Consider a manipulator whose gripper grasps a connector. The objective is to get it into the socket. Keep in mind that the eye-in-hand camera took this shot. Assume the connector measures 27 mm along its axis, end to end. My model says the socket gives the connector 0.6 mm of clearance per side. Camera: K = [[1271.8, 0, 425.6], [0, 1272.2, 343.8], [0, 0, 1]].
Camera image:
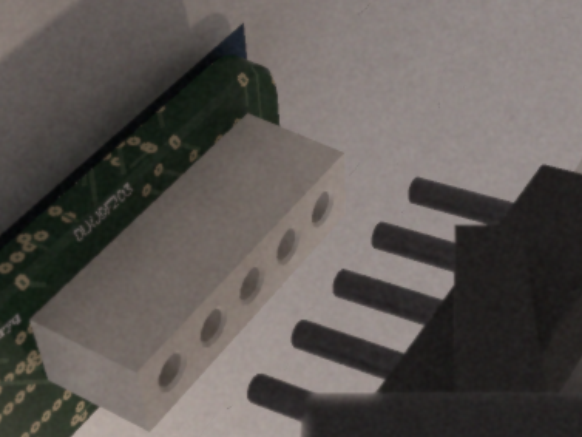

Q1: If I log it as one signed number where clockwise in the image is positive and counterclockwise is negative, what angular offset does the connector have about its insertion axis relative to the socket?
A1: -3°

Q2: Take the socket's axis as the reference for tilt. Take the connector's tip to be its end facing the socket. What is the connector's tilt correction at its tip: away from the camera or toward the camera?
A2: The tip needs 8° toward the camera.

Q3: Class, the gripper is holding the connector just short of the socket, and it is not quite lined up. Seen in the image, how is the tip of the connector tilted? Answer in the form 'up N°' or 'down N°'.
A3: down 5°

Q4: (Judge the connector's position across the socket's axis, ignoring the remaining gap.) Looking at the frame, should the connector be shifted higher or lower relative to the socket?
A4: Lower

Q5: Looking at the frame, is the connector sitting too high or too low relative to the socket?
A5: Too high

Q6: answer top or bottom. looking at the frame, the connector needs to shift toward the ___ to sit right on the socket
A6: bottom

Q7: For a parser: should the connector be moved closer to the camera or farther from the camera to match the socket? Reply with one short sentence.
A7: It should be moved farther from the camera.
